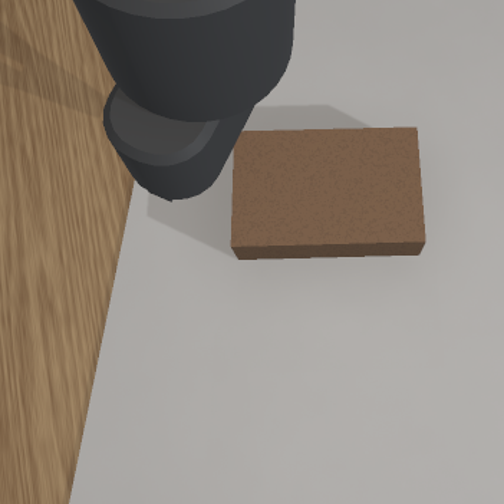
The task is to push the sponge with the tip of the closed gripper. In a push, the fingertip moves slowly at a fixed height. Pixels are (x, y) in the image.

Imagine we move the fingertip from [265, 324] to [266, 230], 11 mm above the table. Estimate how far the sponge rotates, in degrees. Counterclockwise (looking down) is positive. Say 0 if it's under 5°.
-17
